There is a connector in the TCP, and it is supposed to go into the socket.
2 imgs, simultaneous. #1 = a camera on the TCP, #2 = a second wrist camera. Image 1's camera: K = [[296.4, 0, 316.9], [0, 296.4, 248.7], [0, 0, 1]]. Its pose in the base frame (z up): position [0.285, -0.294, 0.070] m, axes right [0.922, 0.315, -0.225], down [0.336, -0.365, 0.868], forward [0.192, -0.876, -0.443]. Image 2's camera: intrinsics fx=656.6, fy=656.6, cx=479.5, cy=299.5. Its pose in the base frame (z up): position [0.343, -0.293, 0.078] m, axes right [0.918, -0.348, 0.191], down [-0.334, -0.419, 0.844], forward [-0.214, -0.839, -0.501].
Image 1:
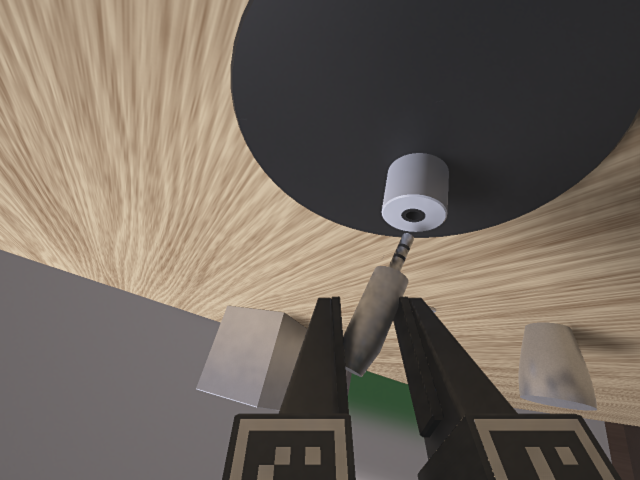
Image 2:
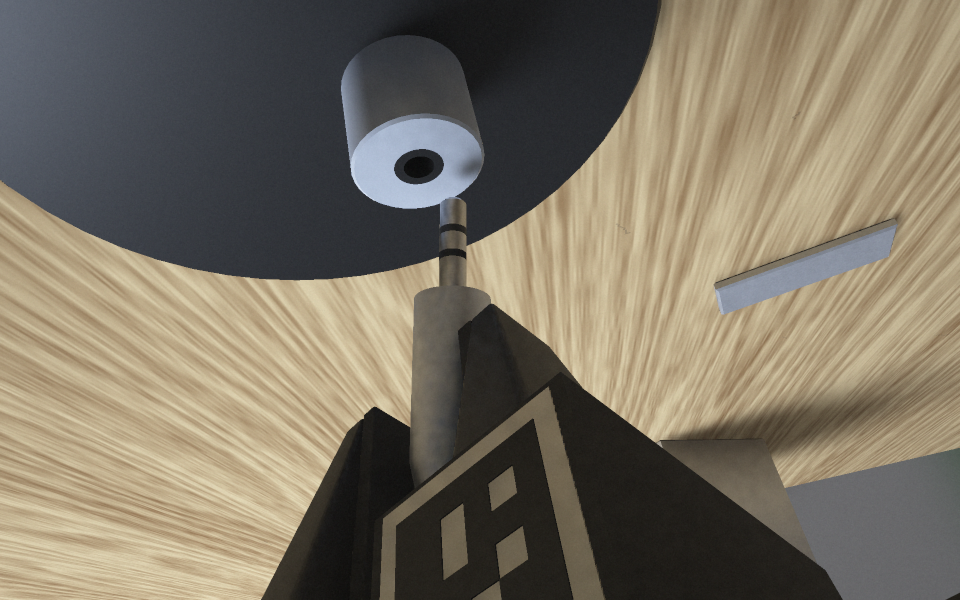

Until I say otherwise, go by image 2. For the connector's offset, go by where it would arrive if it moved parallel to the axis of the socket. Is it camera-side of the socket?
No.
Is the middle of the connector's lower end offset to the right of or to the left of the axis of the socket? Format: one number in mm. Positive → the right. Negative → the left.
3.5
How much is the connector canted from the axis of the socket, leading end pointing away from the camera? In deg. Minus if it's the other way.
-9
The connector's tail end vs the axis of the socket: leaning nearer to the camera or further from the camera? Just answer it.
further
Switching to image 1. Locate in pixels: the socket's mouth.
[413, 215]
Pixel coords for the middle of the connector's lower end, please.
[408, 235]
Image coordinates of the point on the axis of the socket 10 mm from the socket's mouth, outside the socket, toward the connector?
[410, 246]
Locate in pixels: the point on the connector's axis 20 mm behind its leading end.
[382, 294]
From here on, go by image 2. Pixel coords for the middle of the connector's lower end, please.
[453, 201]
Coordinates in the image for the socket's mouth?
[419, 167]
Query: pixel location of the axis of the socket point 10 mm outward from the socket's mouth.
[430, 227]
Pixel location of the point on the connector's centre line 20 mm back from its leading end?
[452, 345]
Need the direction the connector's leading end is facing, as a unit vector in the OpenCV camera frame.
[-0.01, -0.94, 0.35]
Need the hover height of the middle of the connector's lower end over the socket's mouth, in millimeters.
3.5 mm
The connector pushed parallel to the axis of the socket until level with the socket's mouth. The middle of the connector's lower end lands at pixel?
[448, 181]
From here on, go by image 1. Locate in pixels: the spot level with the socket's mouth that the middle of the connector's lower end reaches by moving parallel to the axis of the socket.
[409, 225]
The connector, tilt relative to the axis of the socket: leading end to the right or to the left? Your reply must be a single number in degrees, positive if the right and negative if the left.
14
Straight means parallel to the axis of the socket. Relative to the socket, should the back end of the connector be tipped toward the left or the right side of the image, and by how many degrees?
Toward the right side, 14 degrees
